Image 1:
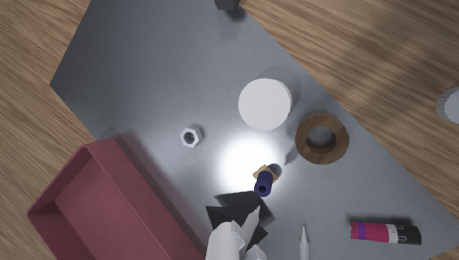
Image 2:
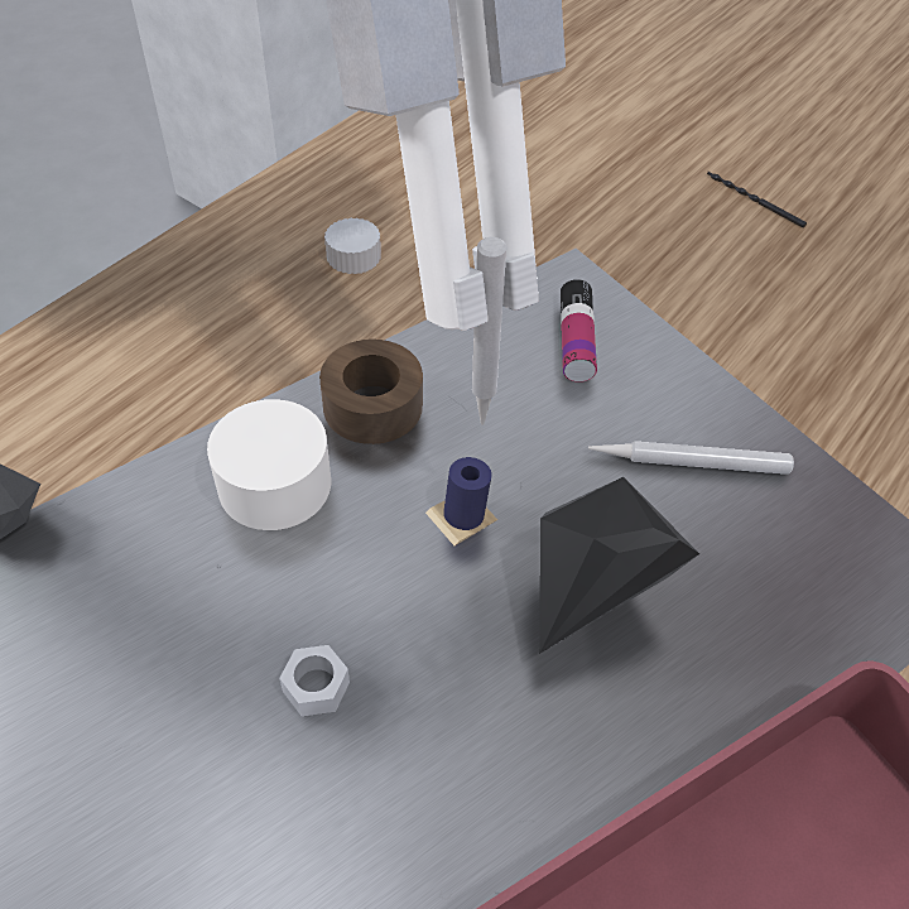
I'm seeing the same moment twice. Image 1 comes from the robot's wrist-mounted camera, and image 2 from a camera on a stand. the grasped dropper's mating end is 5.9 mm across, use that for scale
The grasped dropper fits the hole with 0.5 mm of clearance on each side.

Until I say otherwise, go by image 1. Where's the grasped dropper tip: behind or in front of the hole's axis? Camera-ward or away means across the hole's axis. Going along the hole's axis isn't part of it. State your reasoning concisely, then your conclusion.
Image 1: tip at (259, 206), hole at (262, 189)
Image 2: tip at (482, 423), hole at (470, 473)
Let g be the gap along the axis, d the offset away from image 1's camera, and s the offset to the right in image 1
s ≈ 1.7 mm
In image 1 it looks 13.3 mm out along the axis: 0.49 g + 0.87 d - 0.01 s = 13.3
In image 2 it looks 17.4 mm out along the axis: 0.66 g - 0.19 d + 0.73 s = 17.4
Solving: g = 24.9 mm, d = 1.3 mm
Final answer: Behind

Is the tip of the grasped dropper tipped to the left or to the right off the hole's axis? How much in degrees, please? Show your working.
Tip at (259, 206)
30 mm back along its center line: (248, 227)
If it were straight, that would be at (252, 231)
The difference has a component of 4.9 px to the left
At about 1.53 px/mm, that's 4.9 / 1.53 = 3.2 mm
Its back end leans asin(3.2 / 30) = 6° that way, so its tip points to the right
Final answer: 6° right

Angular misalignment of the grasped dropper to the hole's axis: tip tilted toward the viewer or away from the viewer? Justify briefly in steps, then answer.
Tip at (259, 206)
30 mm back along its center line: (248, 227)
If it were straight, that would be at (252, 231)
The difference has a component of 1.6 px toward the viewer
At about 1.24 px/mm, that's 1.6 / 1.24 = 1.3 mm
Its back end leans asin(1.3 / 30) = 2° that way, so its tip points away from the viewer
Final answer: Away

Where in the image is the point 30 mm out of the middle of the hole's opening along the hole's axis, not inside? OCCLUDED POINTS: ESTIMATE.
(256, 208)

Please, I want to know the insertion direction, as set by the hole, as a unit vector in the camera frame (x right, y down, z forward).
[0.27, -0.24, 0.93]

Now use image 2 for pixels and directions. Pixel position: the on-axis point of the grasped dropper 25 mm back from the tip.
(485, 375)

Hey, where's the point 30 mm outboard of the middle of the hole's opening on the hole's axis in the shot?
(479, 415)

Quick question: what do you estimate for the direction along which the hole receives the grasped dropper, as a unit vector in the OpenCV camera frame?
[-0.08, 0.66, 0.74]

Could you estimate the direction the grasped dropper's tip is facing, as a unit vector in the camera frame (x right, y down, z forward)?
[0.00, 0.60, 0.80]

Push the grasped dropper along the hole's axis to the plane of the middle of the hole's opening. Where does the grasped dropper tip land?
(474, 471)

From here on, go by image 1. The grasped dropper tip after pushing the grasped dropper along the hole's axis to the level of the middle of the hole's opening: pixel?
(263, 190)
